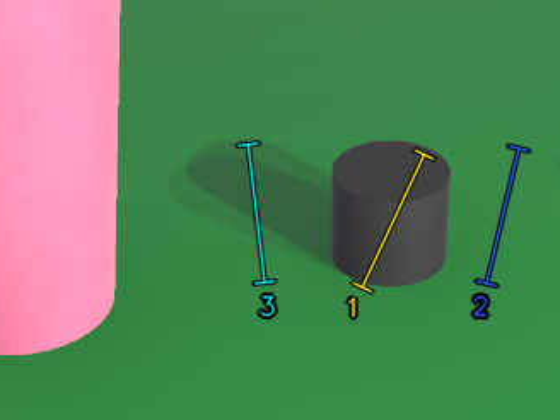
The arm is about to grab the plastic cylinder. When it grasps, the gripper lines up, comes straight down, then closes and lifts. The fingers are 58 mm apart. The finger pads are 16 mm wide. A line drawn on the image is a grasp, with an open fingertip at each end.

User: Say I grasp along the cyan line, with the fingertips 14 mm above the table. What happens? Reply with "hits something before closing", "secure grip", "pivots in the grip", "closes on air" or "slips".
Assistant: closes on air
